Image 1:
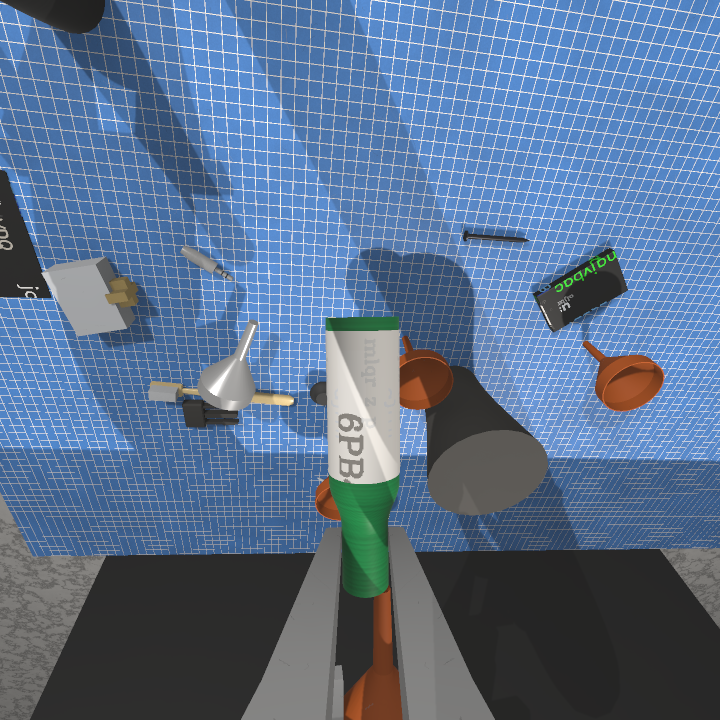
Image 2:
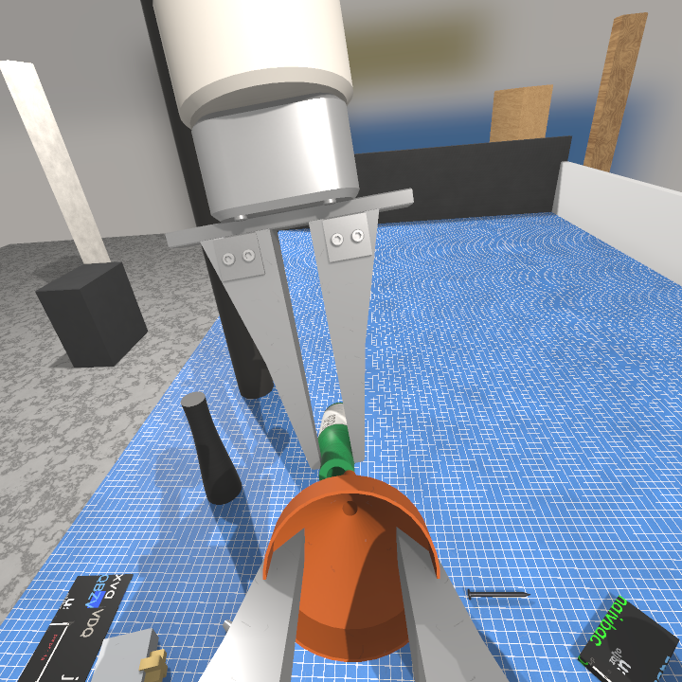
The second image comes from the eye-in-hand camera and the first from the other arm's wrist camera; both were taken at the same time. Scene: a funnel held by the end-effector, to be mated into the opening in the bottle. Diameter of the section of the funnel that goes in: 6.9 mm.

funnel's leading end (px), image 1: (382, 587)
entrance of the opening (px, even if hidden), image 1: (365, 582)
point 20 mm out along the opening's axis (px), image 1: (366, 637)
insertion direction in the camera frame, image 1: [-0.01, -0.99, -0.10]
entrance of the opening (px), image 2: (336, 476)
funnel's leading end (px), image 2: (349, 476)
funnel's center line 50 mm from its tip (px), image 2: (350, 542)
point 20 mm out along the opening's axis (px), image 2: (335, 498)
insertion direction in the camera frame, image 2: [0.02, -0.07, 1.00]
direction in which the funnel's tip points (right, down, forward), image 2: [0.02, -0.05, 1.00]
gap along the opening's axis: 2.0 mm
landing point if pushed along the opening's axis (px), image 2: (349, 474)
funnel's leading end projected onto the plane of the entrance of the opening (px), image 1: (382, 582)

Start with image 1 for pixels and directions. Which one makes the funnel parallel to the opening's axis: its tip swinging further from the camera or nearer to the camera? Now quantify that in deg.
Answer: nearer, 1°
